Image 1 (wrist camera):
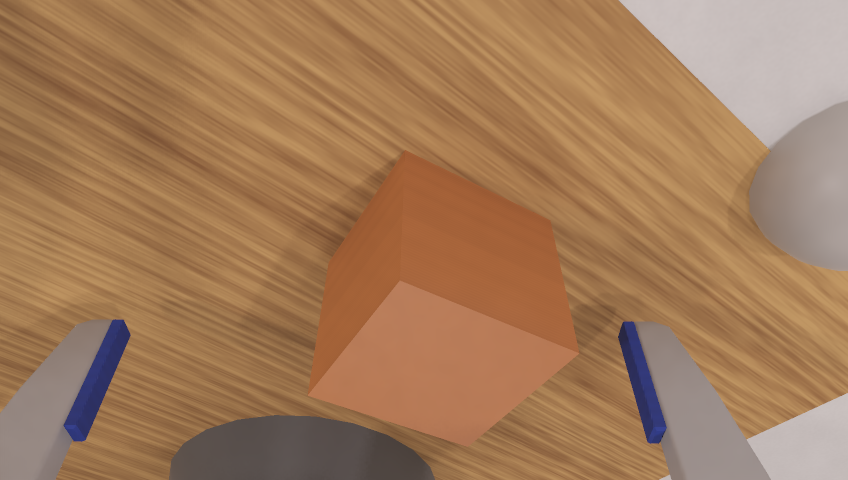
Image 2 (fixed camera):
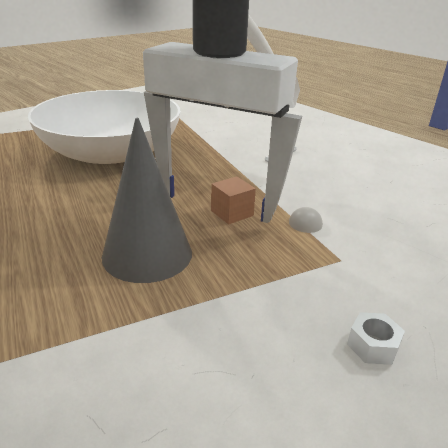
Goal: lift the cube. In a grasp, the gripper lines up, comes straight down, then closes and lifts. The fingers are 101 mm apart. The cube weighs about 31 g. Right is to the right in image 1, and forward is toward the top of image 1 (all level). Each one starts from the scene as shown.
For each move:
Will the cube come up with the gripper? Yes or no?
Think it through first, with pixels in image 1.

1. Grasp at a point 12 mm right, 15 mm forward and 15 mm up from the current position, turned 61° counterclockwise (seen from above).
Open fingertips: [319, 465] and [633, 113]
Their height above the table: 25 mm
Way in: clear.
The fingers overlap it by 8 mm from their tips.
Width at the pads: 31 mm
Once gripped, the pads press on it head-on.
Weight: about 31 g
Center of mass: [437, 301], 1 mm horizontally from the middle of where it's gripped
The pads can hold that.
Answer: Yes

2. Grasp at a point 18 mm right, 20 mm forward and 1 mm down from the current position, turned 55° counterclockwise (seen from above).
Open fingertips: [331, 384] and [684, 43]
Their height above the table: 9 mm
Way in: clear.
The fingers overlap it by 23 mm from their tips.
Width at the pads: 33 mm
Once gripped, the pads press on it head-on.
Weight: about 31 g
Center of mass: [437, 301], 1 mm horizontally from the middle of where it's gripped
The pads can hold that.
Answer: Yes

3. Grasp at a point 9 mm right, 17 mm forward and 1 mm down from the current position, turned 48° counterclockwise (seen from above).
Open fingertips: [271, 383] and [643, 88]
Their height above the table: 9 mm
Way in: clear.
The fingers overlap it by 23 mm from their tips.
Width at the pads: 33 mm
Once gripped, the pads press on it about 10° from head-on.
Weight: about 31 g
Center of mass: [437, 301], 4 mm horizontally from the middle of where it's gripped
The pads can hold that.
Answer: Yes
